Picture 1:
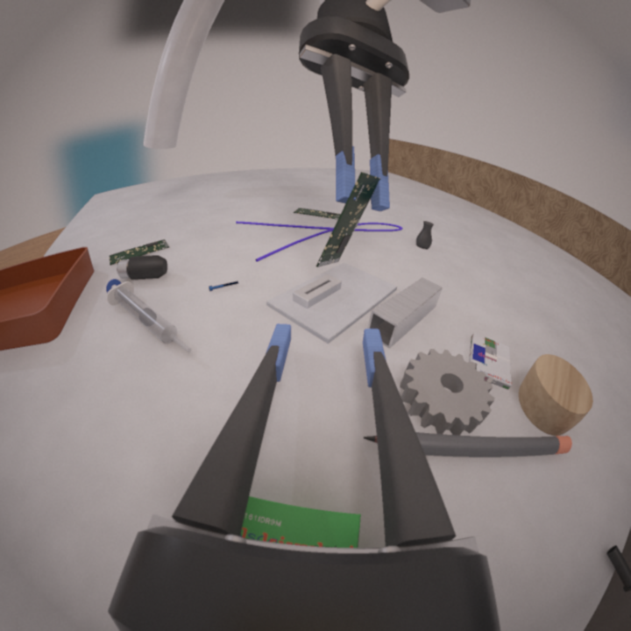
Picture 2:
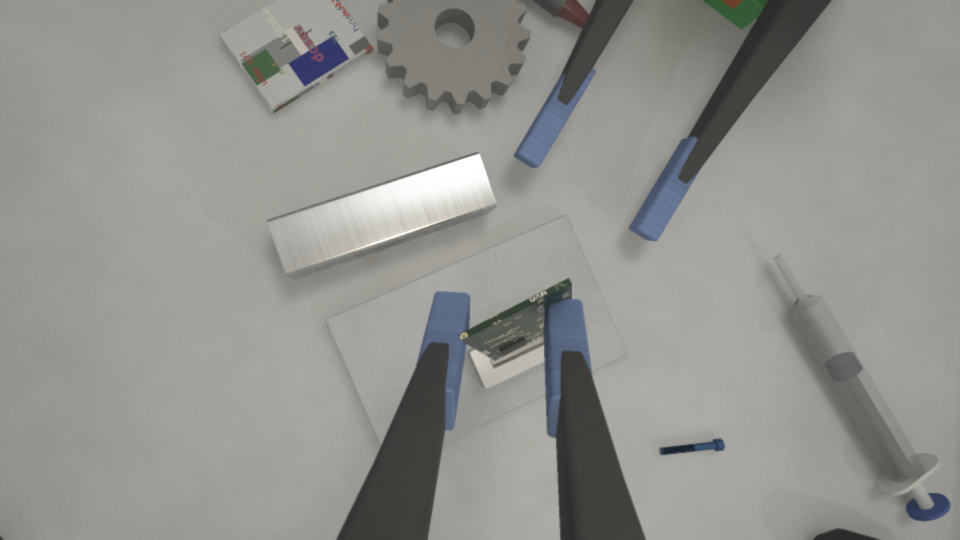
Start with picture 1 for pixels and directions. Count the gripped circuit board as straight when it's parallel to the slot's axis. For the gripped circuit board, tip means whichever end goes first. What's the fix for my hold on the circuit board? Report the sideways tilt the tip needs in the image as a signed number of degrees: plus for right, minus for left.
18°
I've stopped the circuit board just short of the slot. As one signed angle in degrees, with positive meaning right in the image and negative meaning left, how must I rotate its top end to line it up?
-18°
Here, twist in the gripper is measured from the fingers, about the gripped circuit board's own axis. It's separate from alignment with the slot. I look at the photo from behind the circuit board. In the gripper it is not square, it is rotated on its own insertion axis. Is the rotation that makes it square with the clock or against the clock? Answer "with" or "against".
with
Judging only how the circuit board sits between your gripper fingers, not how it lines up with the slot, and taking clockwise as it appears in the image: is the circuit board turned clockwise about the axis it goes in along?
No
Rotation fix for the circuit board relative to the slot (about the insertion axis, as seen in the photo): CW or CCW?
CW
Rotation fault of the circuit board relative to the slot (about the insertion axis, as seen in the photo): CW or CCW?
CCW
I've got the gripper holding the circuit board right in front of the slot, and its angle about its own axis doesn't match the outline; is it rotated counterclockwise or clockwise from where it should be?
It's rotated 2° counterclockwise from where it should be.
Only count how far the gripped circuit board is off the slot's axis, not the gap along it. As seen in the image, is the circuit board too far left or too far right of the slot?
Too far right
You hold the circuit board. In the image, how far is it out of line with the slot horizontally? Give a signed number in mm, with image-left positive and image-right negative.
-5 mm
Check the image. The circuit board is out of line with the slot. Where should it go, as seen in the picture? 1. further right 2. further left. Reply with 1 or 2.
2
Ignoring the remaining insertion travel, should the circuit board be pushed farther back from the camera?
Yes.
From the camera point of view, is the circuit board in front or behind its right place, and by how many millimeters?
In front, 1 mm
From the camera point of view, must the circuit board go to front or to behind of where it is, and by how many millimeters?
To behind, 1 mm
